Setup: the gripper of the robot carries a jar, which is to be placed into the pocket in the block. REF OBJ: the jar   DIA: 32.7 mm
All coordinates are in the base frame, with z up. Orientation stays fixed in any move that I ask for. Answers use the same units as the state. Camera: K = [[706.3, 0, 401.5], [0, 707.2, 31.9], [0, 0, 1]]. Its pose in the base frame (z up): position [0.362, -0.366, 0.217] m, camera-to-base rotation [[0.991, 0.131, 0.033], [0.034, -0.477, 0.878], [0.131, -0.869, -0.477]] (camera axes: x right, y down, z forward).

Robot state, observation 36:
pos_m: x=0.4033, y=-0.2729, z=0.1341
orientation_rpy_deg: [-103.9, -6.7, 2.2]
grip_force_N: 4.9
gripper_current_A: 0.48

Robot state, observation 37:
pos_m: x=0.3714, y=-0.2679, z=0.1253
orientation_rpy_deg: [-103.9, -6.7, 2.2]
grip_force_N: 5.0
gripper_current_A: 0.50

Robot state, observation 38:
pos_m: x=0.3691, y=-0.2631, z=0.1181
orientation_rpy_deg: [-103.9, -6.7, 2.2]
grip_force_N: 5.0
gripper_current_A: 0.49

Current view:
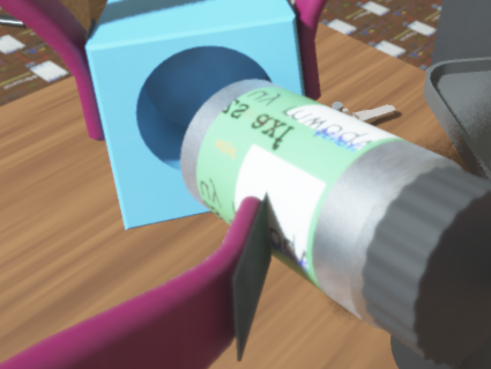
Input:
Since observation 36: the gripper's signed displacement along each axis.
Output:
x=-0.0342, y=0.0098, z=-0.0160

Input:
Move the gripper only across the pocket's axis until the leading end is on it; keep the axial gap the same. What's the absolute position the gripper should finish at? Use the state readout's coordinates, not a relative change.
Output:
x=0.3622, y=-0.2637, z=0.1235

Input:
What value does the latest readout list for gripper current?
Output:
0.49 A
